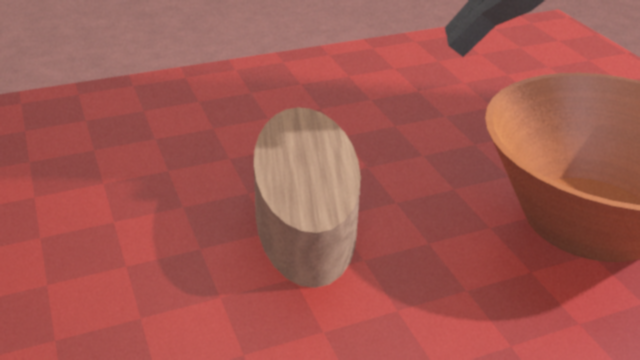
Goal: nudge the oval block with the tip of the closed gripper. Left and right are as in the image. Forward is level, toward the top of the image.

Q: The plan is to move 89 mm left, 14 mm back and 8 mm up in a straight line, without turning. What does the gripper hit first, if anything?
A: Nothing
